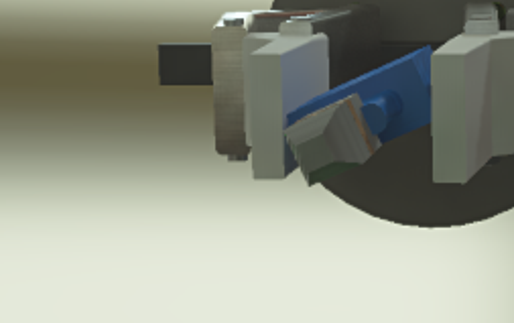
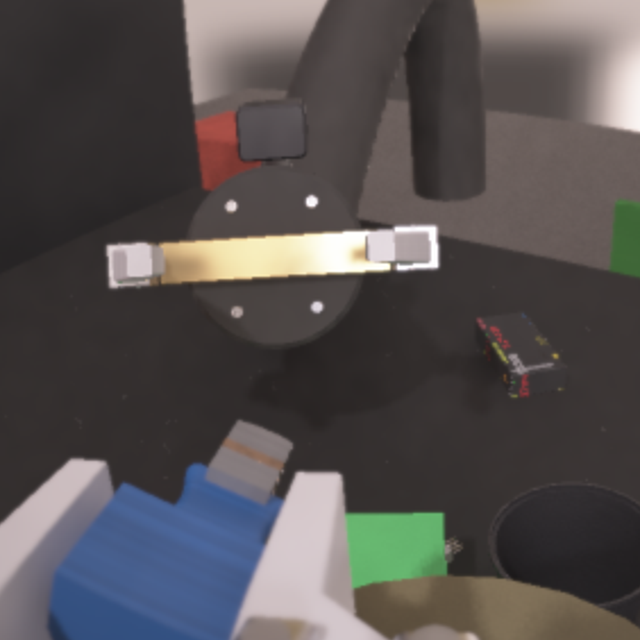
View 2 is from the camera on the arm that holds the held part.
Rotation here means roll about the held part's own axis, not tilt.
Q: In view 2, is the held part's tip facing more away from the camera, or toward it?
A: Away

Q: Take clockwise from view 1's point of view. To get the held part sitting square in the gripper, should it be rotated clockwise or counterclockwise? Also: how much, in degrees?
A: 24° clockwise

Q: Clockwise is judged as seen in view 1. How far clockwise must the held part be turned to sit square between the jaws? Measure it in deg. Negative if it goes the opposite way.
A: +24
